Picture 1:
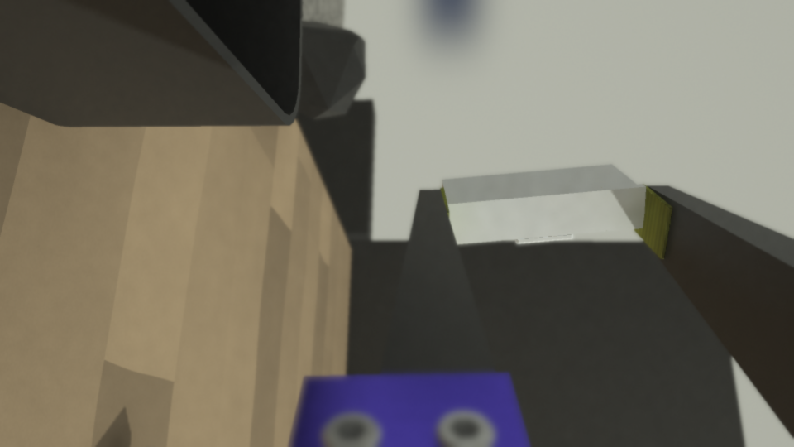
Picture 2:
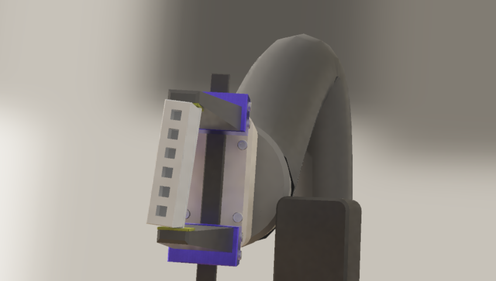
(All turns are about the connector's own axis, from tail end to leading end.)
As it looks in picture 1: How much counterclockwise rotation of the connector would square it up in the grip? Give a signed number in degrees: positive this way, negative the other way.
-4
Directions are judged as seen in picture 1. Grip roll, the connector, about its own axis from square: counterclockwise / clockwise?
Counterclockwise
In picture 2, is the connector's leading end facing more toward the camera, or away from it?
Toward
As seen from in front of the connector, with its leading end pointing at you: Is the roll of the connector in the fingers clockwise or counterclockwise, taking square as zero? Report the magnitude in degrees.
Clockwise, 4°
